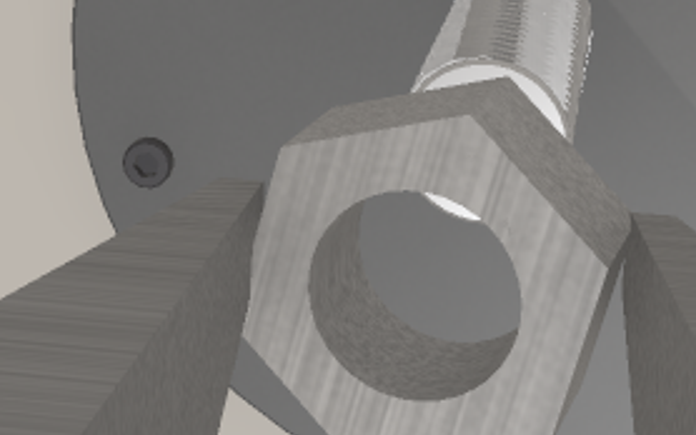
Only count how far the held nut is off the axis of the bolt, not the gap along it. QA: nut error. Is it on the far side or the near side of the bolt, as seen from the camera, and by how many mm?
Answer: Far side, 2.4 mm

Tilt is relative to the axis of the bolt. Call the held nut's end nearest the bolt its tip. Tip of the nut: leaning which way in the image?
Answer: Right

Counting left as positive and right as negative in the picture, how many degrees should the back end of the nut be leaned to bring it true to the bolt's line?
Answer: -8°

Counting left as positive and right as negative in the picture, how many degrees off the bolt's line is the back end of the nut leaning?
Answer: 8°
